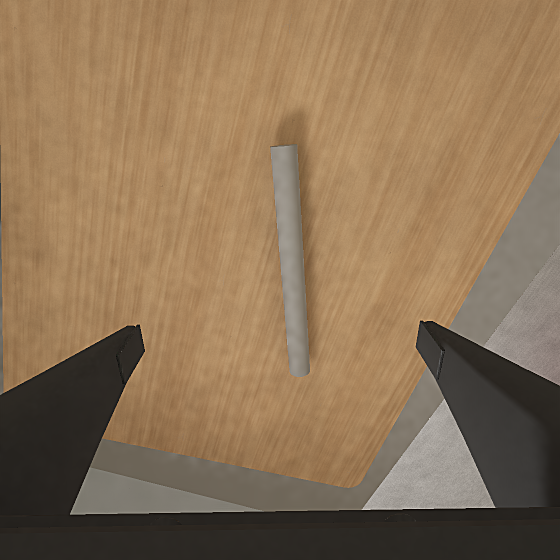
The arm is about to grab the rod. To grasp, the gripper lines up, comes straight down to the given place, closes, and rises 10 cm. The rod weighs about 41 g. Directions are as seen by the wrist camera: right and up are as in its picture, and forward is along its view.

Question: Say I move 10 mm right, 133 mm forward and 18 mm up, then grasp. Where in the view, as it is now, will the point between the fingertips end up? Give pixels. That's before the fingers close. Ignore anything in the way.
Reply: (293, 282)

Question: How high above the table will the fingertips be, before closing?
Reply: 24 mm

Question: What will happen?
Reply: The fingers miss it, and close on air.
